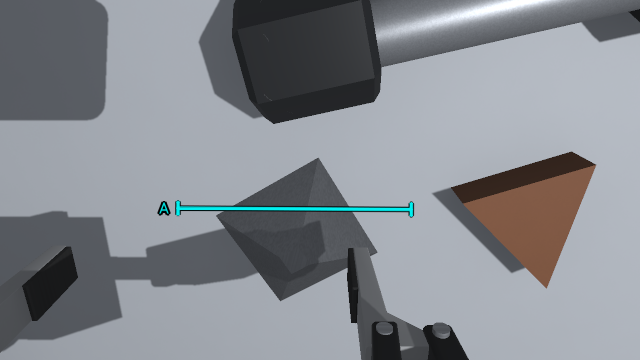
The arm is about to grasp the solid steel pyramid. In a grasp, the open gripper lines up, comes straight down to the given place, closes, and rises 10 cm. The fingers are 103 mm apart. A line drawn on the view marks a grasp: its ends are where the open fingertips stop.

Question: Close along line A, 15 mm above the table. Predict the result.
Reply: It slips out of the fingers as they lift.
